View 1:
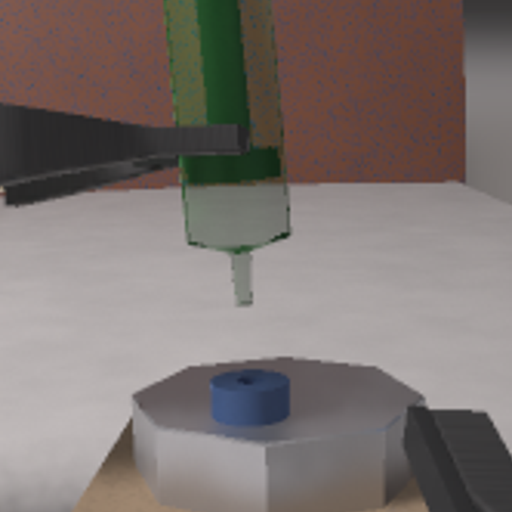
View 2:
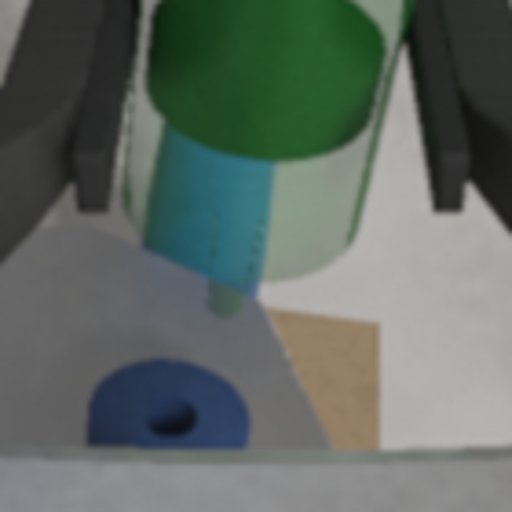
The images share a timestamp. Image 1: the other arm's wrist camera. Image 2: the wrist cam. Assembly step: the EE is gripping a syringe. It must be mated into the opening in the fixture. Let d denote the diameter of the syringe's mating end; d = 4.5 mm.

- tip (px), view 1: [244, 304]
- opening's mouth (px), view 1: [249, 380]
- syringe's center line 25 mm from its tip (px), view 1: [235, 191]
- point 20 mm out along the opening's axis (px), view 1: [247, 294]
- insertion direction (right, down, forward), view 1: [0.05, 0.96, 0.29]
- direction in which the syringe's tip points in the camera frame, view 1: [0.10, 0.96, 0.28]
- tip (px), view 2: [224, 305]
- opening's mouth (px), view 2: [169, 416]
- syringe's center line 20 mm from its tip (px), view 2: [249, 155]
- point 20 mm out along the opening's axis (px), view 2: [187, 286]
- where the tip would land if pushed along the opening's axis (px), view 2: [205, 424]
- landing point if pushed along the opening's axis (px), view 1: [246, 385]
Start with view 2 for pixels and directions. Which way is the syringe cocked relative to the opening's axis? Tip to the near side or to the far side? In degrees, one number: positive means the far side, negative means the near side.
3
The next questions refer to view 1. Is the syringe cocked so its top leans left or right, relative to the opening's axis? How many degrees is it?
3° left
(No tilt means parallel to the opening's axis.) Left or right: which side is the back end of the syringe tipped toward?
Left
